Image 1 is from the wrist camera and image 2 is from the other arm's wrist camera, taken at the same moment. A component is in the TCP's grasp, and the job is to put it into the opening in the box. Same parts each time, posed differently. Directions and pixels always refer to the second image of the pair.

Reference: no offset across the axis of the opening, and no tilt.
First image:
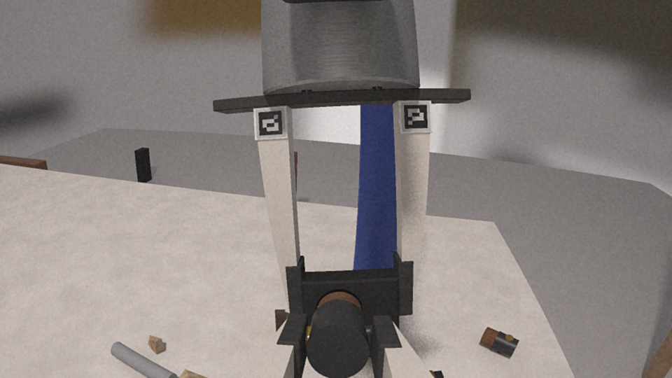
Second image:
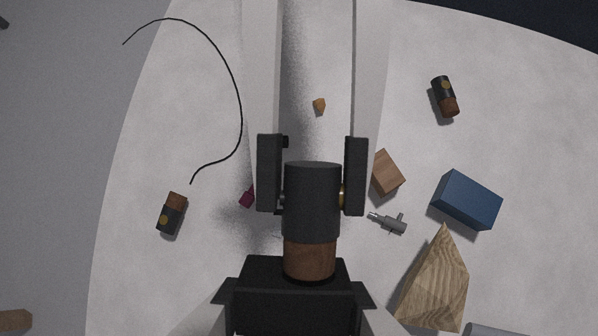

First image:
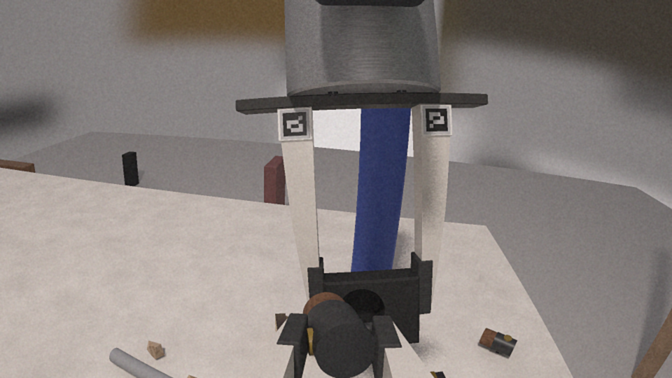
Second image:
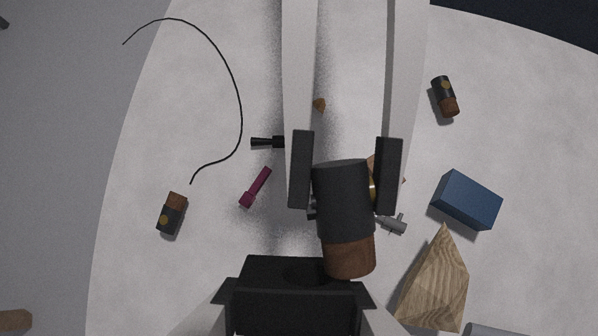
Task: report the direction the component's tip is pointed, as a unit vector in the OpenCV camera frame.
[0.14, 0.98, 0.11]
